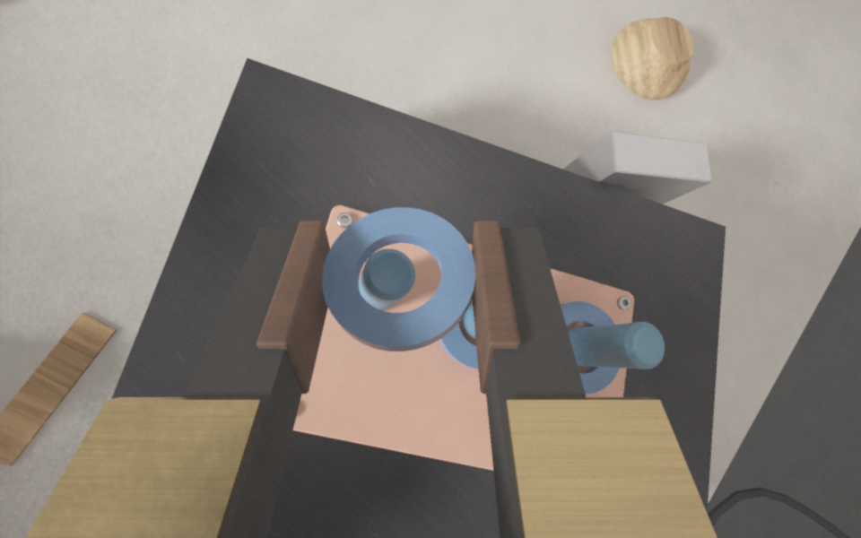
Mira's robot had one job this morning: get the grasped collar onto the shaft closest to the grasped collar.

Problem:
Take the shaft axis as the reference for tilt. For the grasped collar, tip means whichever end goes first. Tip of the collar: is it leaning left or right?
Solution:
Right.
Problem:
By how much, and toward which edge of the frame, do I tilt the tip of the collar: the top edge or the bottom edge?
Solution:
14° toward the top edge
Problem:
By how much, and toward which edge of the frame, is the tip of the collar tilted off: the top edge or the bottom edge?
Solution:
14° toward the bottom edge
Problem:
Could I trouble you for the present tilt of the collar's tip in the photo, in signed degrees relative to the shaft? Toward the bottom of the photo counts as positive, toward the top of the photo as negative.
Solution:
+14°
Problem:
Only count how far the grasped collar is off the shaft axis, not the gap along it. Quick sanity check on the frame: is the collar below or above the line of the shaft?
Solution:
Below
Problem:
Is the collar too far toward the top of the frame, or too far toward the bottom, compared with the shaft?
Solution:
Too far toward the bottom
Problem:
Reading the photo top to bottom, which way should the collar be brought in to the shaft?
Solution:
Toward the top
